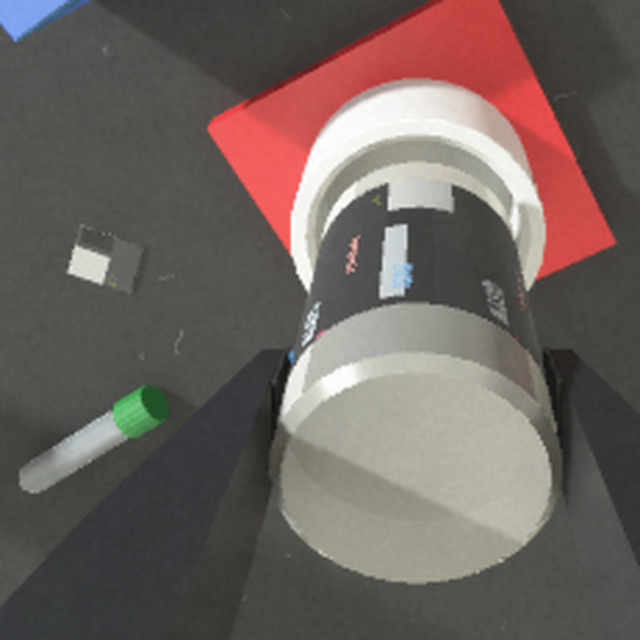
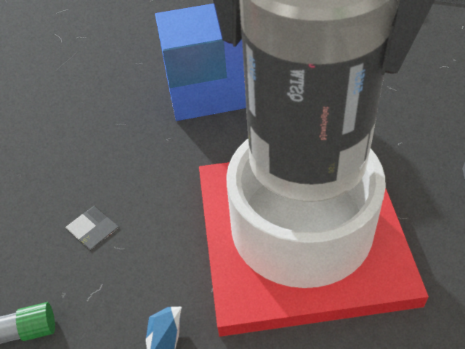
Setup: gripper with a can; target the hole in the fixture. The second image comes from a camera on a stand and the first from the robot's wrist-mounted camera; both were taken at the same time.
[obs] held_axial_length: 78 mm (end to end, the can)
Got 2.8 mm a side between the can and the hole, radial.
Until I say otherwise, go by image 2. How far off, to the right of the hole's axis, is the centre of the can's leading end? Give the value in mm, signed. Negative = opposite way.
0.6

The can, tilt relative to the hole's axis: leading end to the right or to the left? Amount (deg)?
0 deg

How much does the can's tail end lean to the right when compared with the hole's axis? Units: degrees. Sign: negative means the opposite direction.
0

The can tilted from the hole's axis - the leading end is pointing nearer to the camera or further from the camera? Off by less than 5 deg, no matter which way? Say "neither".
neither

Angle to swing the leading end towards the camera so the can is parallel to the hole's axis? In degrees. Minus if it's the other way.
0

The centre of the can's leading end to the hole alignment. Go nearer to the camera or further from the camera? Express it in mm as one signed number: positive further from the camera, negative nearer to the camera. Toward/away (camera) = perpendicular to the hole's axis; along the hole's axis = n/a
-1.8

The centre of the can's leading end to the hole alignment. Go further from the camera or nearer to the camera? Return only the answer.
nearer

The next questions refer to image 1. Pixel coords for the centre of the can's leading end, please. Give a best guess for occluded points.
[418, 248]

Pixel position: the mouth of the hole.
[417, 241]

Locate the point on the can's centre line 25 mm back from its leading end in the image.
[418, 304]

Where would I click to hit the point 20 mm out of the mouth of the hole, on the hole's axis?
[418, 281]

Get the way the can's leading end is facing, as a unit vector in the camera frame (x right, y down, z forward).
[0.01, -0.43, 0.90]

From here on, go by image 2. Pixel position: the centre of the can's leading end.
[307, 158]

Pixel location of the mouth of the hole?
[305, 175]

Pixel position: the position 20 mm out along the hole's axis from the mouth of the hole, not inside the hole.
[307, 139]

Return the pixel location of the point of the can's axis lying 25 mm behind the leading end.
[310, 110]

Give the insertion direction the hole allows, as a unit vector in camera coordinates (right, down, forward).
[0.06, 0.64, 0.76]

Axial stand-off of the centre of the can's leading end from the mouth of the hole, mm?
7.8 mm

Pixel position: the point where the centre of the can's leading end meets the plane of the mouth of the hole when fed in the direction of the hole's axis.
[306, 172]

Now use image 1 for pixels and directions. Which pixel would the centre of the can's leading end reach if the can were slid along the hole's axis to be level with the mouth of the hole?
[418, 234]

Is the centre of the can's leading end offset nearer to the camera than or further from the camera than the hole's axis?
nearer

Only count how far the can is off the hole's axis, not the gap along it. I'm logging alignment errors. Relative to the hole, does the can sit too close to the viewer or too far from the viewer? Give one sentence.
It sits too close to the viewer.
